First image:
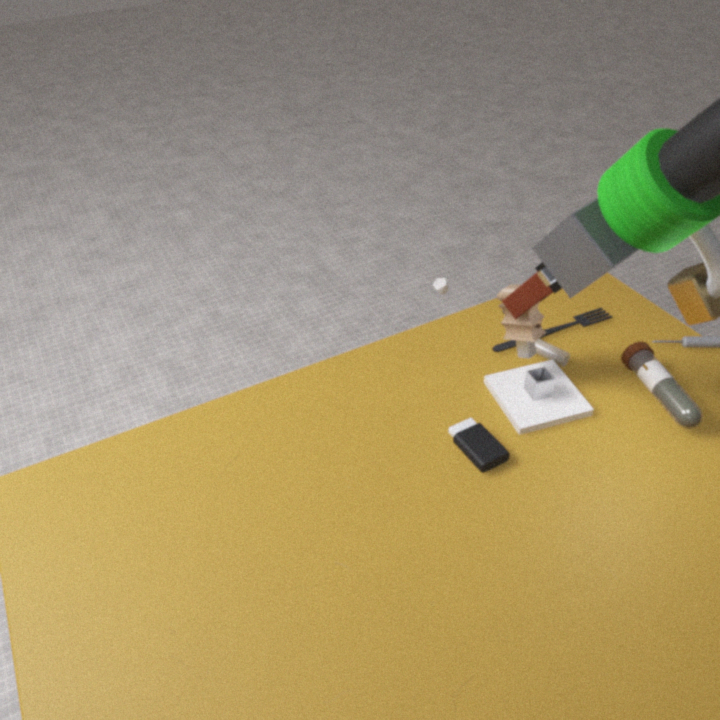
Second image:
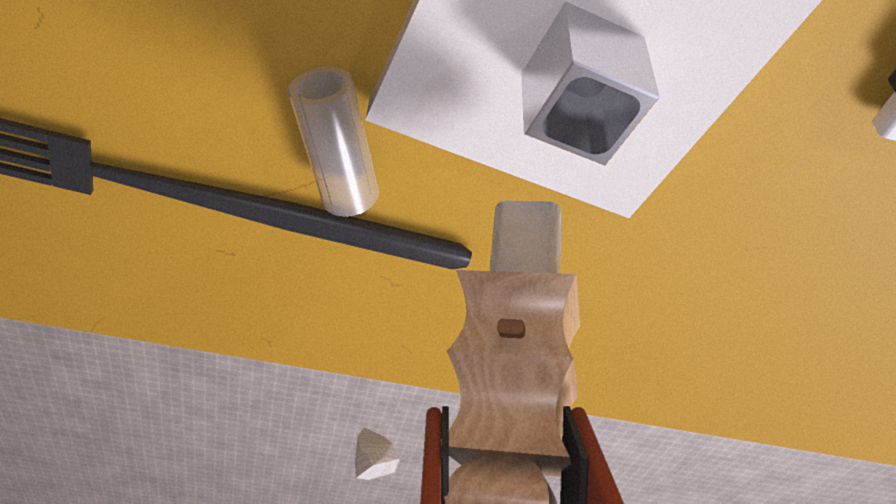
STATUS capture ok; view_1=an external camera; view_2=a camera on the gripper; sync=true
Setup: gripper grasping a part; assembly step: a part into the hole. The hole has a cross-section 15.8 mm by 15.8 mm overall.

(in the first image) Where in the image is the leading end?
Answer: [527, 355]

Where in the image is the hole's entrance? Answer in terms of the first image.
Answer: [540, 374]

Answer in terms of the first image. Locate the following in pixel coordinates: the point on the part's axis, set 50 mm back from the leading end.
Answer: [520, 305]

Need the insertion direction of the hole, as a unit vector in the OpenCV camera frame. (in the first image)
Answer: [0.03, 0.76, 0.65]

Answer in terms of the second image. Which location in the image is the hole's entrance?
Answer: [590, 117]

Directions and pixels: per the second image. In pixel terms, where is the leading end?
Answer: [529, 214]

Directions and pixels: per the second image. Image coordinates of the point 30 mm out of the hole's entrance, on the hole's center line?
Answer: [605, 224]

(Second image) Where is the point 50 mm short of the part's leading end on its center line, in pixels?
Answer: [512, 447]

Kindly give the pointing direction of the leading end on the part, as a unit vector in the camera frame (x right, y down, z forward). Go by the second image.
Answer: [0.11, -0.92, 0.37]

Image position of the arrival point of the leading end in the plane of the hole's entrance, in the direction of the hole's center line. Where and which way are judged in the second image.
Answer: [528, 204]

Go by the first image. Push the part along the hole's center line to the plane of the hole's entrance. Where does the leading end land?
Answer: [526, 357]

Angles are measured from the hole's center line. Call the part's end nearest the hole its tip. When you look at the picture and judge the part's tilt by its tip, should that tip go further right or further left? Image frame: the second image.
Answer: The tip should go further left.

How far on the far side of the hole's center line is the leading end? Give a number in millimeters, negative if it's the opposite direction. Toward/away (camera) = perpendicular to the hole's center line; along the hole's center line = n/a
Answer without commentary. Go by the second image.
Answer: 22.0

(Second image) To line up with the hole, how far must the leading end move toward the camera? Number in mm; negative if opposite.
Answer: 22.0

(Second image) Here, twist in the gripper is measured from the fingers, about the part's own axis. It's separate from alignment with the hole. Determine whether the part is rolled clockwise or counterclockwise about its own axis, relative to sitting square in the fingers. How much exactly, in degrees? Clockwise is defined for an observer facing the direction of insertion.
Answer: Counterclockwise, 10 degrees

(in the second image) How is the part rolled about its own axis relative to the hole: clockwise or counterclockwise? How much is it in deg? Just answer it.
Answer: Counterclockwise, 33 degrees

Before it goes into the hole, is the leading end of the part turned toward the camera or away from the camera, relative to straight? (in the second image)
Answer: toward

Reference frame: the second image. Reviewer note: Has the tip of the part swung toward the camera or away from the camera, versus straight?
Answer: The tip has swung 20° toward the camera.

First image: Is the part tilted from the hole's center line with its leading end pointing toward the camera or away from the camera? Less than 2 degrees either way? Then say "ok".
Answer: Toward

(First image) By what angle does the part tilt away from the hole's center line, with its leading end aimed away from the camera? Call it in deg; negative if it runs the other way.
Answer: -15
